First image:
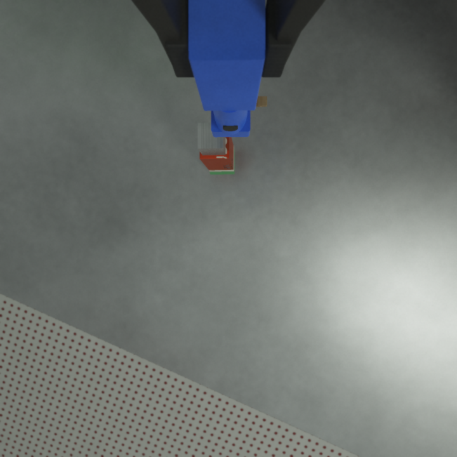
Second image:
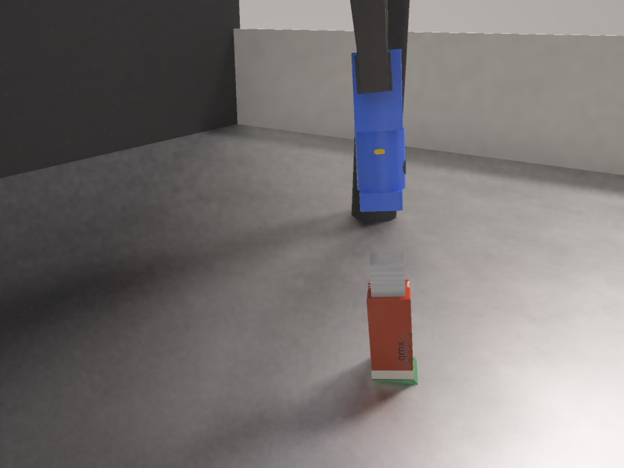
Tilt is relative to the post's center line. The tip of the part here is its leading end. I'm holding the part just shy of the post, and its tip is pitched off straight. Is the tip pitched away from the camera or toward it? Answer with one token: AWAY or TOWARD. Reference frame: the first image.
AWAY
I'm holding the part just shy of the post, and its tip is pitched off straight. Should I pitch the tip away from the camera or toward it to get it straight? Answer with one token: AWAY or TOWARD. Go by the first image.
TOWARD
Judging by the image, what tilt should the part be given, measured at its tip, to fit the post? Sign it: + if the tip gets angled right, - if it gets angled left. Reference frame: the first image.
3°
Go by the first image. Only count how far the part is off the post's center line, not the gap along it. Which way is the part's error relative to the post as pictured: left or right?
Right
